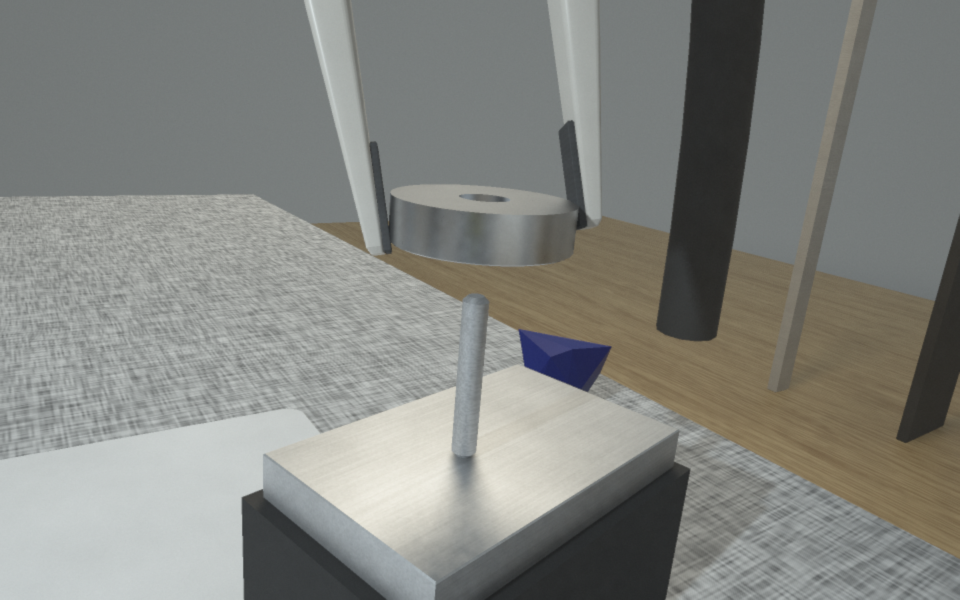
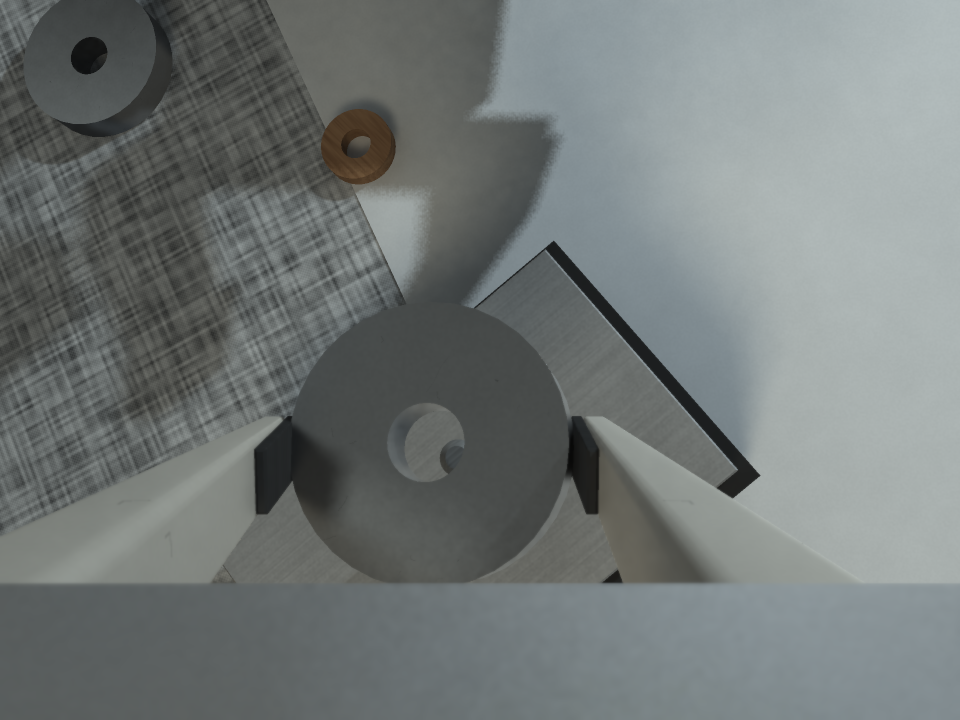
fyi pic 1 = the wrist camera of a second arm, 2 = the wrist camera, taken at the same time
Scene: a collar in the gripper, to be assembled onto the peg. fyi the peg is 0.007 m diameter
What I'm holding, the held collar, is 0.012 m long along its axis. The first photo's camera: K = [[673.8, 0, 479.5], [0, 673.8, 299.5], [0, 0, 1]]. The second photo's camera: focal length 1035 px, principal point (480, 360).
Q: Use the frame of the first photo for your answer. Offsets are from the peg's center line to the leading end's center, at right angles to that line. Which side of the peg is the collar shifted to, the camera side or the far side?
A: The camera side, 0.8 mm.
